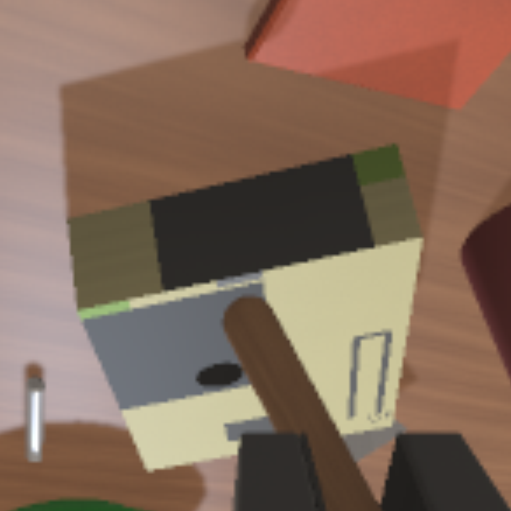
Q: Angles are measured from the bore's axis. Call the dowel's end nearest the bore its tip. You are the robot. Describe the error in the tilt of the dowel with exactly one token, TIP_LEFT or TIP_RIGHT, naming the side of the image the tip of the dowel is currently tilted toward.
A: TIP_LEFT
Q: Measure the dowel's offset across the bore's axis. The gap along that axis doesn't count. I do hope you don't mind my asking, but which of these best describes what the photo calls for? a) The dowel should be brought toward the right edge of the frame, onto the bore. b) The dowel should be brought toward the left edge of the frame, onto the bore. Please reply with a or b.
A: b
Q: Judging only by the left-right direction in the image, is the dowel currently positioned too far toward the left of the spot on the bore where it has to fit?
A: No
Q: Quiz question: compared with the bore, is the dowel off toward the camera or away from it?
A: Toward it
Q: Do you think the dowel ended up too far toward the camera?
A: Yes
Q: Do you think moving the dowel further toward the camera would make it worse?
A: Yes
